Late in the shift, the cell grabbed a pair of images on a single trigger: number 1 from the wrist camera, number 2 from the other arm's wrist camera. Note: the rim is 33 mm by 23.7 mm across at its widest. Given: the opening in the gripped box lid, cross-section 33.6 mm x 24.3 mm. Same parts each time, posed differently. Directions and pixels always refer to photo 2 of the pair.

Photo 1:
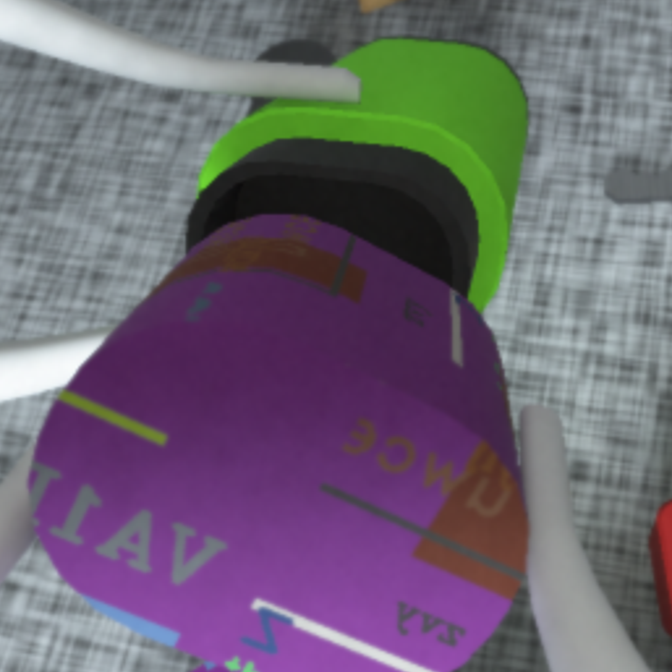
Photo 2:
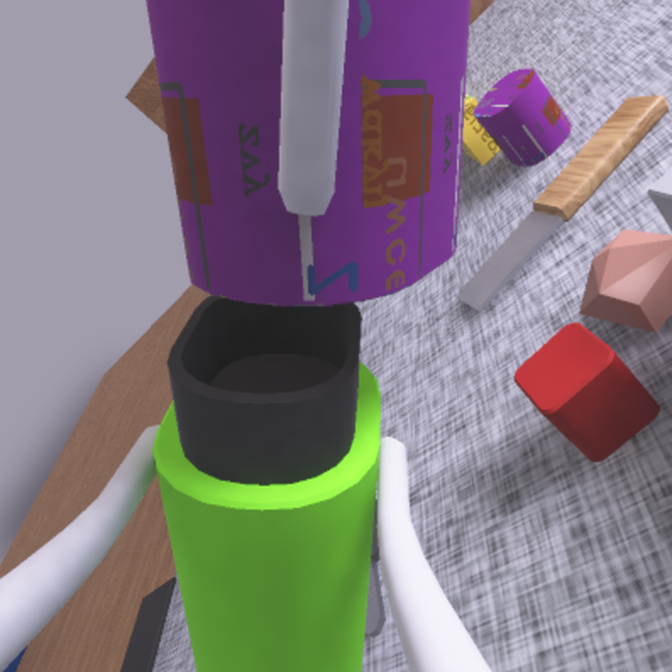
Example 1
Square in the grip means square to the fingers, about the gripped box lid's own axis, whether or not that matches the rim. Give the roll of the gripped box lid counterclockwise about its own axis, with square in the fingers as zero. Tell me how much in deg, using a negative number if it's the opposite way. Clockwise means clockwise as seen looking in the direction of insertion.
-25.4

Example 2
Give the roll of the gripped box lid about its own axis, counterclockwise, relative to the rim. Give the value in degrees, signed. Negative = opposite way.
-25.2

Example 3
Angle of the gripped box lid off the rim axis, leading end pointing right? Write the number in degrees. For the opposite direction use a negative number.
+3.0

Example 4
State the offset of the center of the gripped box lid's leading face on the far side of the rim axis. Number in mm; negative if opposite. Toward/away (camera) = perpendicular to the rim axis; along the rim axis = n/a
+1.9

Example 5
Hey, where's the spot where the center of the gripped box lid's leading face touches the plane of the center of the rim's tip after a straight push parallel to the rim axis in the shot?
[329, 325]

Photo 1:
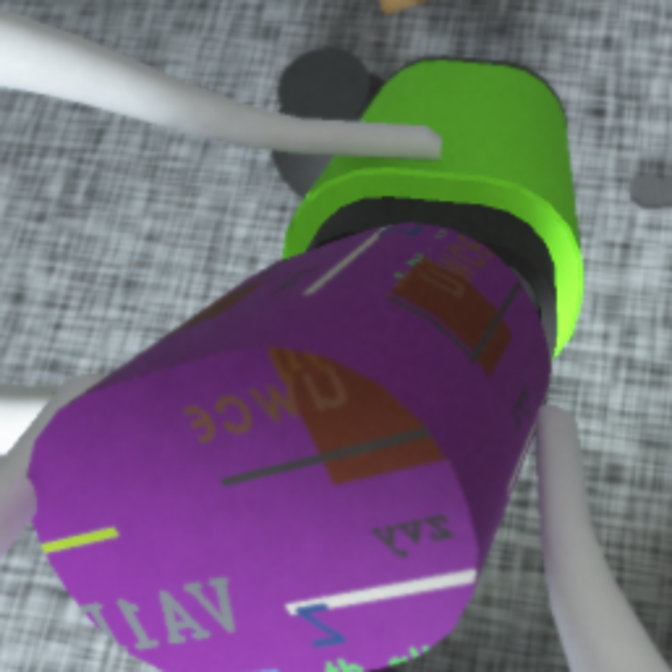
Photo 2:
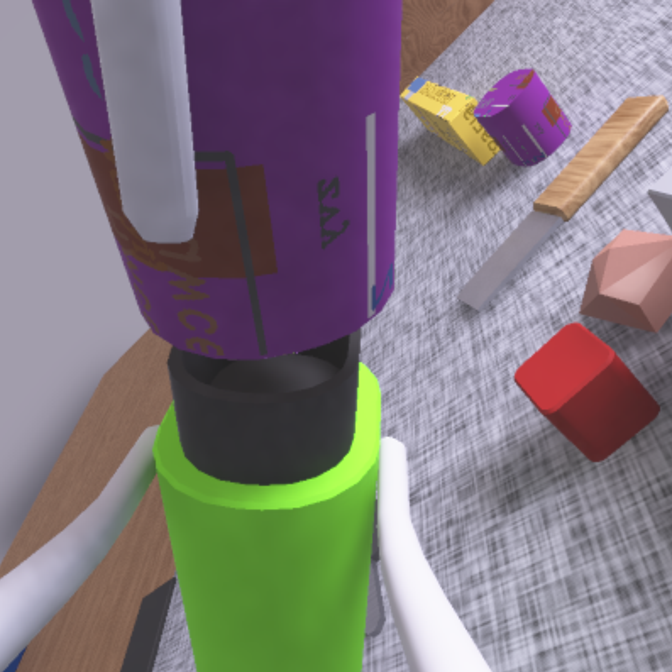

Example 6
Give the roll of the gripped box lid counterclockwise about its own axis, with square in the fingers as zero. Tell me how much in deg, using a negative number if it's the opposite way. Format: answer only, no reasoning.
+25.8

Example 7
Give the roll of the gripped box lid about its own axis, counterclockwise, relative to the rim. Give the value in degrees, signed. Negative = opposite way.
+26.3

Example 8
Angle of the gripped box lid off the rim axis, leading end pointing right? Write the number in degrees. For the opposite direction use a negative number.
+5.0

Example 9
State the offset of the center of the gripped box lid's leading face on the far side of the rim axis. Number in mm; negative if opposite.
-2.9

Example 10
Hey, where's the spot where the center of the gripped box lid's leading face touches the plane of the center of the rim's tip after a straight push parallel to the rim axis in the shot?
[260, 343]
